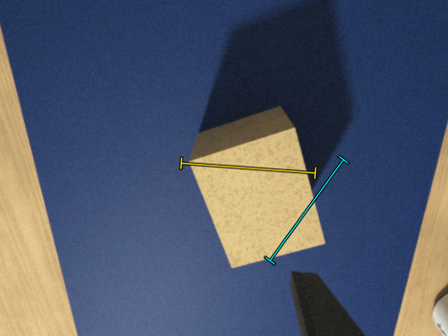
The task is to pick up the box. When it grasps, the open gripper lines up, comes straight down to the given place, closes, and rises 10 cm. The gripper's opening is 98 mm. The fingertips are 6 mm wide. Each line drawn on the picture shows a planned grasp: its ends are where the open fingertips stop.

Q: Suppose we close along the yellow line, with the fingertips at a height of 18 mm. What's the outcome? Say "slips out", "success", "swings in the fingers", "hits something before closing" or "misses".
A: success
